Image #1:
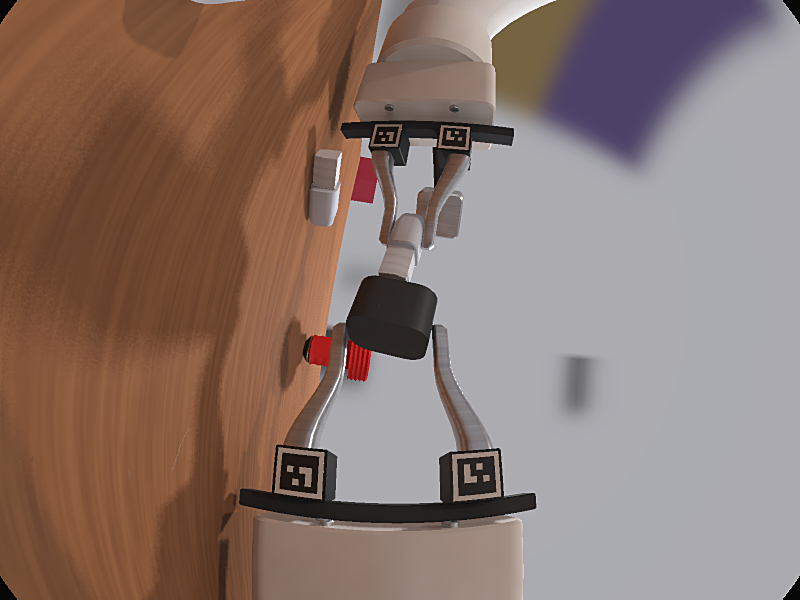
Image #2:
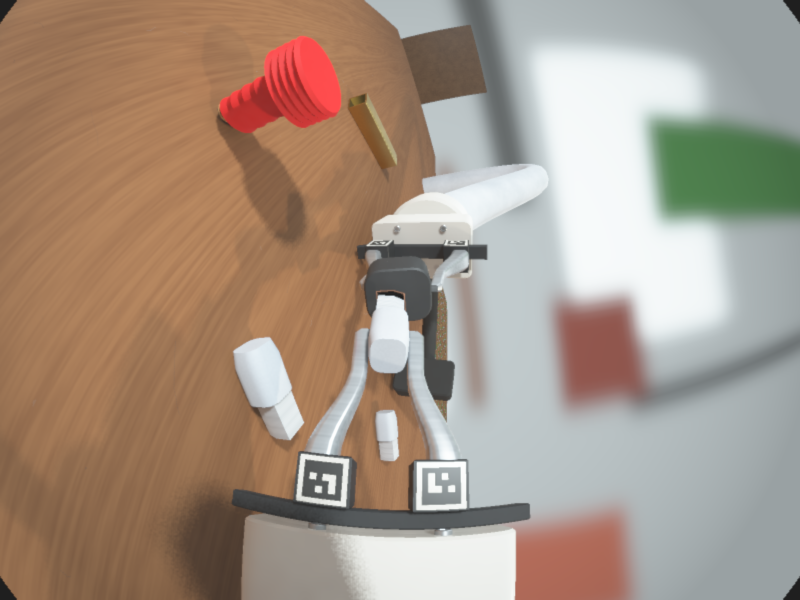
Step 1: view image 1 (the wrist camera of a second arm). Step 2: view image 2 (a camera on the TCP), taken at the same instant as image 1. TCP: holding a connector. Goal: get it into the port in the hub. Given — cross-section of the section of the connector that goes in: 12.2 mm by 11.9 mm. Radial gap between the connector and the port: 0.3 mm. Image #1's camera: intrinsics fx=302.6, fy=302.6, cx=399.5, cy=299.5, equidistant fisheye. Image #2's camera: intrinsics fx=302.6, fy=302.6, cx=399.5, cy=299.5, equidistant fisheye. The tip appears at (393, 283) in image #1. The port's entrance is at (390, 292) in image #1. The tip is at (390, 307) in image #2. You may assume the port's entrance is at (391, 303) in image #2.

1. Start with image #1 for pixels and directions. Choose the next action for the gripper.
Turn the connector 7.5° counterclockwise, as seen from its rear end. Then push it straight in.
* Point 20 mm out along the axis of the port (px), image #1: (401, 258)
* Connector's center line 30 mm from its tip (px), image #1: (408, 237)
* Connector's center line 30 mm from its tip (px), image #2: (388, 342)
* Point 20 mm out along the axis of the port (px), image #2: (390, 323)
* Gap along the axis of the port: 0.0053 m
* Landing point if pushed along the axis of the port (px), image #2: (390, 303)
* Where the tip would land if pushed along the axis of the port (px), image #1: (390, 293)
